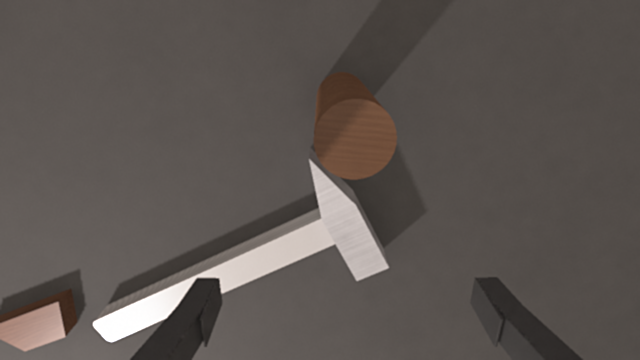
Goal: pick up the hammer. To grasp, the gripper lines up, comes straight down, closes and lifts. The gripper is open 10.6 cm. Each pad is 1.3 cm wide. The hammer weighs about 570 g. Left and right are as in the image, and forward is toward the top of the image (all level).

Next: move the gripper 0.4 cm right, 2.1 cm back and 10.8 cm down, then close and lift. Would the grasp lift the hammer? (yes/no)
no

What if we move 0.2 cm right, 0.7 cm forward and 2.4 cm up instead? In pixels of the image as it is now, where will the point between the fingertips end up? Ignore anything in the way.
[355, 316]

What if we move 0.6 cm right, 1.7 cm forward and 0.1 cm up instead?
[363, 258]
